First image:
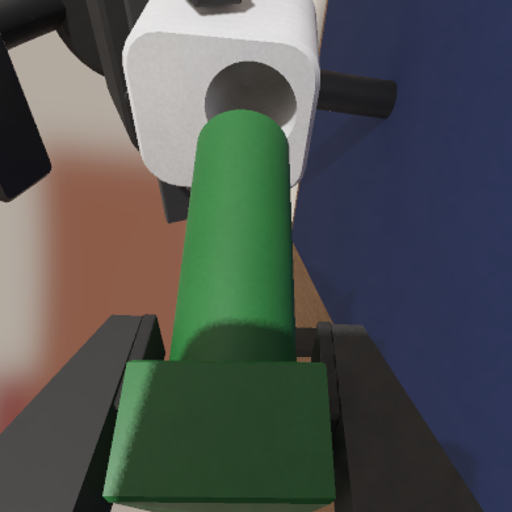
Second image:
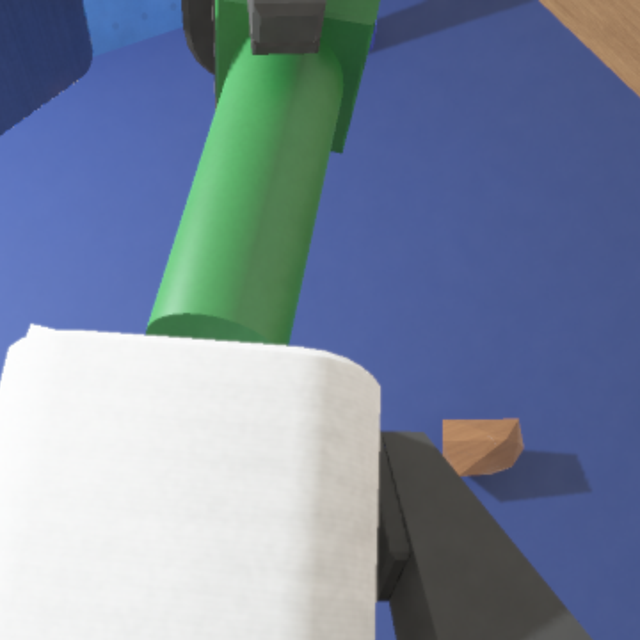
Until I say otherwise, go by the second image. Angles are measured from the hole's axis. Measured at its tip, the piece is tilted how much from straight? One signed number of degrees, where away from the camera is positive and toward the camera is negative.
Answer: -2°
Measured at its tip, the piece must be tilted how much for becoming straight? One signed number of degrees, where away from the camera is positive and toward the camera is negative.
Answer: +2°
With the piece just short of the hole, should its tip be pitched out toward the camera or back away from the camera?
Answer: Back away from the camera
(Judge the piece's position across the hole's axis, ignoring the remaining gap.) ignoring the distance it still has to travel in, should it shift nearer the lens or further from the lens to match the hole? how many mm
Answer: further from the lens, 1.2 mm
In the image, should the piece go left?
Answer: Yes
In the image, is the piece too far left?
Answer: No
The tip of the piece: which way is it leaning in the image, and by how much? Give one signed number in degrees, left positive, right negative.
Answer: 7°
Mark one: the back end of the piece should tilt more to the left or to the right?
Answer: left
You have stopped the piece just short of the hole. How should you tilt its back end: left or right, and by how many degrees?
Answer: Left, 7°
